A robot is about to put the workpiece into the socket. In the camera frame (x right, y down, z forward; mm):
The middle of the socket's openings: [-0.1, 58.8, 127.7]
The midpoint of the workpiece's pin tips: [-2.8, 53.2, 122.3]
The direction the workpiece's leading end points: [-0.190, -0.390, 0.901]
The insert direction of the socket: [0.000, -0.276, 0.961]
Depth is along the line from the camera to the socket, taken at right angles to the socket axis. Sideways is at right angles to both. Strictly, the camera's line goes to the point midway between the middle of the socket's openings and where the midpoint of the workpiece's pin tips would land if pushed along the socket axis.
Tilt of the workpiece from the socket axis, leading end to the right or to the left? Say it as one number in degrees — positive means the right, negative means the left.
-11.0
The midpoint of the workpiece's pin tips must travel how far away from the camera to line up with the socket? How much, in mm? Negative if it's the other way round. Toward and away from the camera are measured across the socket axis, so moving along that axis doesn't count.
7
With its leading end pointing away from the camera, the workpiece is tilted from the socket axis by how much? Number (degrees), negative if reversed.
-7.2
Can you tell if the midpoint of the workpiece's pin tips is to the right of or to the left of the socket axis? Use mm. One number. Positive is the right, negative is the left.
-3
